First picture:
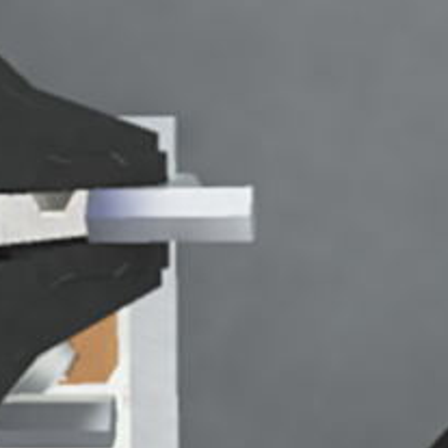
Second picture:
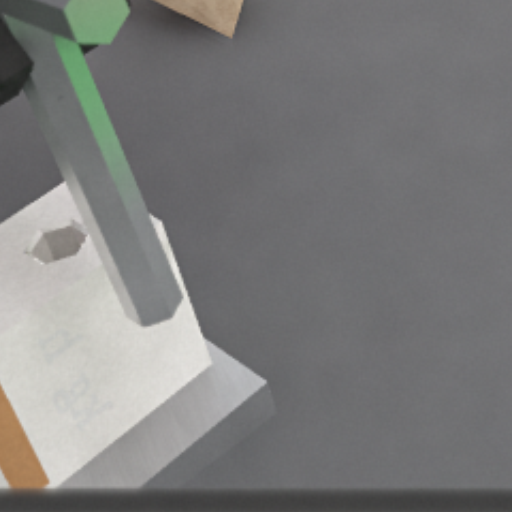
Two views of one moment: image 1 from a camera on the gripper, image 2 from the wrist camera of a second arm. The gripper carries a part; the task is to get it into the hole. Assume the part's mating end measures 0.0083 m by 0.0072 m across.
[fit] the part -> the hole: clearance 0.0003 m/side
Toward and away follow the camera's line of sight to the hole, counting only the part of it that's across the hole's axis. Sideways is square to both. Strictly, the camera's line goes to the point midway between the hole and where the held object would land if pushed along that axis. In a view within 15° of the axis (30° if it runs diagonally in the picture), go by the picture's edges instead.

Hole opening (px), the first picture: (51, 192)
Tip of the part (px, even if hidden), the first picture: (184, 192)
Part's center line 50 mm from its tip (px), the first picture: (125, 213)
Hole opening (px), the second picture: (57, 241)
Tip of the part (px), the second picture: (156, 309)
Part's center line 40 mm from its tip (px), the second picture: (51, 69)
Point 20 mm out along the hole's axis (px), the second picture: (13, 137)
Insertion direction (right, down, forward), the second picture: [0.16, 0.78, 0.60]
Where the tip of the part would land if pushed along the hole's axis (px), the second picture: (157, 312)
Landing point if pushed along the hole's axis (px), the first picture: (184, 192)
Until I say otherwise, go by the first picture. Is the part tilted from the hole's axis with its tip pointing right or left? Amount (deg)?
Right, 5 degrees
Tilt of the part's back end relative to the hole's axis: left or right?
Left
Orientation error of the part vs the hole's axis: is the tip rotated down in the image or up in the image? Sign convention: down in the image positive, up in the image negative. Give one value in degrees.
0
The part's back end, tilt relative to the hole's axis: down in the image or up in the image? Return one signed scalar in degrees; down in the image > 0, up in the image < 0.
0
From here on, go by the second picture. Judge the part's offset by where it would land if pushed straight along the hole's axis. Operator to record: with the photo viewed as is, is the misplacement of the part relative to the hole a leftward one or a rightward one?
Rightward
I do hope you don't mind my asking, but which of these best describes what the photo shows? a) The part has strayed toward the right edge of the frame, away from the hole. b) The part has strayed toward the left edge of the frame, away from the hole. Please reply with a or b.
a
